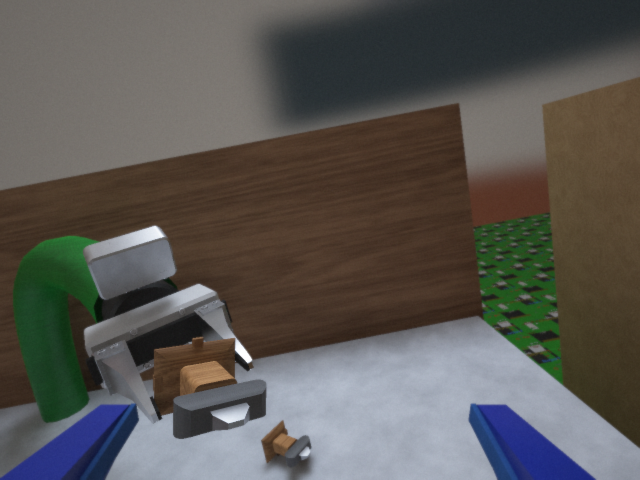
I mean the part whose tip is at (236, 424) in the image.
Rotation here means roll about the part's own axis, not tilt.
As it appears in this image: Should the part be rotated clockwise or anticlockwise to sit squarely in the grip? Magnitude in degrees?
19 degrees anticlockwise
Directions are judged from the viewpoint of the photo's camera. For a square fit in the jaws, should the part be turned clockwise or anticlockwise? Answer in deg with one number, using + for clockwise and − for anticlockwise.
-19
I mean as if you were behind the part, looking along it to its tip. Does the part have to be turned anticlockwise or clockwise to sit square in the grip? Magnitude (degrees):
19 degrees clockwise
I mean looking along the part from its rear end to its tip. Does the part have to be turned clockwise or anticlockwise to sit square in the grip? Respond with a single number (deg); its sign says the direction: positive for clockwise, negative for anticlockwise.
19
